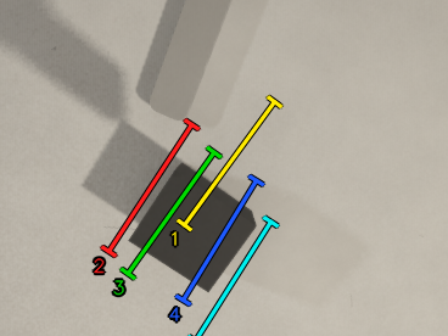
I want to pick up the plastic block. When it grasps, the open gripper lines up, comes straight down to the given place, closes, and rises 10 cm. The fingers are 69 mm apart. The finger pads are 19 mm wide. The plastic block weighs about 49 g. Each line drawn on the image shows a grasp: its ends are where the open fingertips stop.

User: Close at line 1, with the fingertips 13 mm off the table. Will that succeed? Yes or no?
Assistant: No
